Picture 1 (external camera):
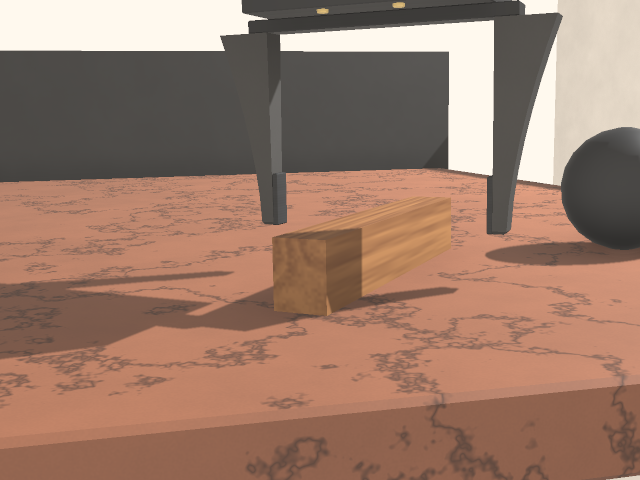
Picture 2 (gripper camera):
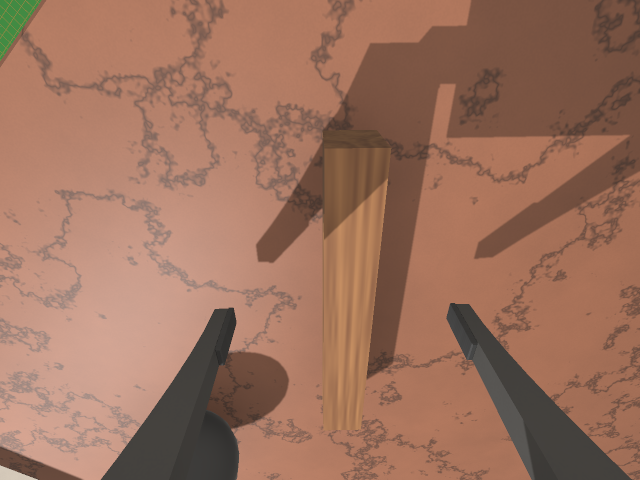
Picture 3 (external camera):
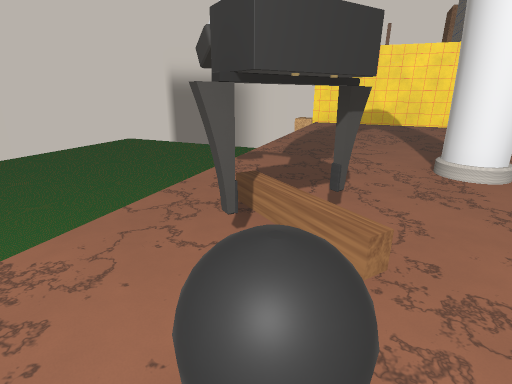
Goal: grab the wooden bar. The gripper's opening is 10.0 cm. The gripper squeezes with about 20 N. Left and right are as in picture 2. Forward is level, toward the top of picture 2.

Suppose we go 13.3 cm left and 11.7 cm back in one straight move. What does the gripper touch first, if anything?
The wooden bar
